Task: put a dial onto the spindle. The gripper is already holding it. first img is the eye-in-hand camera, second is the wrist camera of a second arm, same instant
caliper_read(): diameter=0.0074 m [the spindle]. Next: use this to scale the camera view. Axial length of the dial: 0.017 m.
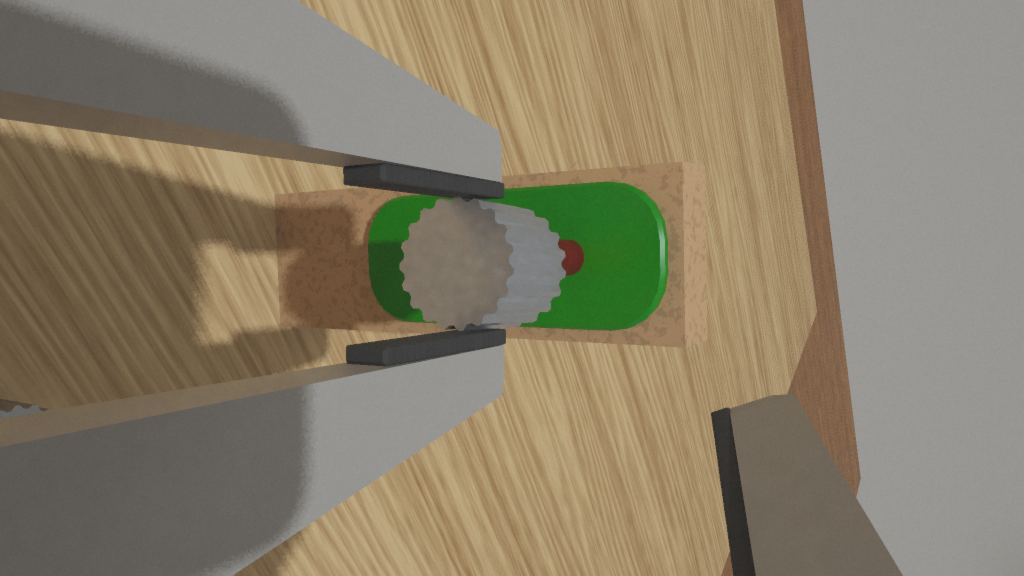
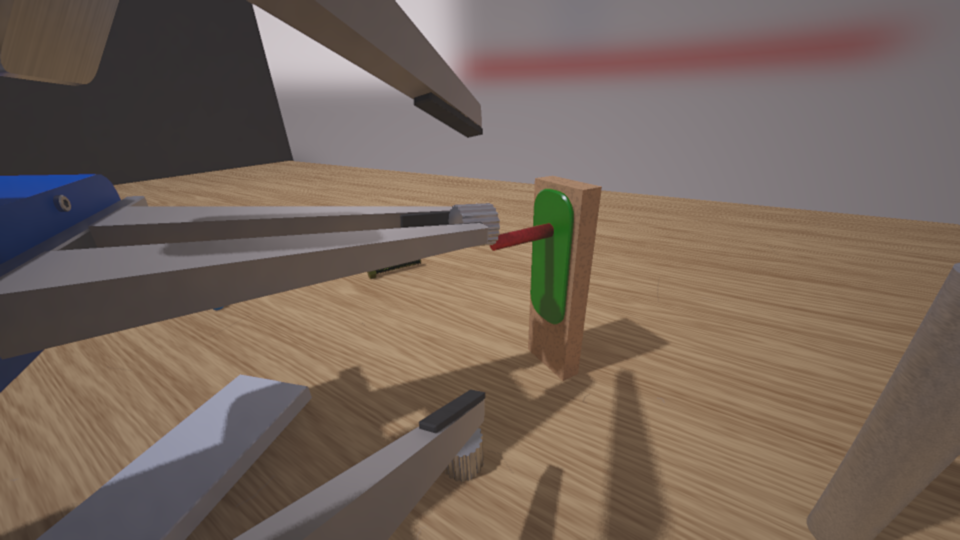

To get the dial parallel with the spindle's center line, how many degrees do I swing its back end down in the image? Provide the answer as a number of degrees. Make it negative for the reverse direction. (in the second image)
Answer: 6
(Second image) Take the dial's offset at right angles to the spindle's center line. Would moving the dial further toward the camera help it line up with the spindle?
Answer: No
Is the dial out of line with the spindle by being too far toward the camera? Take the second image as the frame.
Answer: Yes
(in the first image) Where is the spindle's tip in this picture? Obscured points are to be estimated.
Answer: [466, 264]
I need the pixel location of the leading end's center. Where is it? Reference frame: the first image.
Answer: [511, 266]
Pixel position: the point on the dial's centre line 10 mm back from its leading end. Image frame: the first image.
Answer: [479, 264]
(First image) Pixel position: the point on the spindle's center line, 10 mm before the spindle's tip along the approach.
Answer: [428, 267]
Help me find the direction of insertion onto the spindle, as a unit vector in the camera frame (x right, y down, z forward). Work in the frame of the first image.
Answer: [0.55, -0.07, 0.83]
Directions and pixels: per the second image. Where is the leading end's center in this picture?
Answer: [490, 224]
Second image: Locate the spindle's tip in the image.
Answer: [492, 243]
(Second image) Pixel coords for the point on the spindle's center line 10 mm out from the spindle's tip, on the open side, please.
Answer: [473, 247]
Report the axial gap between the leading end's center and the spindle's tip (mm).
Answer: 1.2
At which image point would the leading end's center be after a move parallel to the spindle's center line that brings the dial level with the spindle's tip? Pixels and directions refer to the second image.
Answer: [492, 223]
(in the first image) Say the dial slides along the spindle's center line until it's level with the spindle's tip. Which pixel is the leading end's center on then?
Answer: [515, 266]
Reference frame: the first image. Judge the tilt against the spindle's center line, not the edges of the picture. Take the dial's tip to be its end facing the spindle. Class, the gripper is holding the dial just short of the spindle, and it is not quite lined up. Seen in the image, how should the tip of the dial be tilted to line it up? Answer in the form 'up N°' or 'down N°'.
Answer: up 4°
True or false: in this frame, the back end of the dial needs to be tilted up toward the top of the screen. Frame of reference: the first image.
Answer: False
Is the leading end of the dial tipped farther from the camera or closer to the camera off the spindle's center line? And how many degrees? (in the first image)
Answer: 5° farther
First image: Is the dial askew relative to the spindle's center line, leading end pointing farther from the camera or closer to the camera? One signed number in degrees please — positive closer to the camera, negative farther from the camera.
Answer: -5
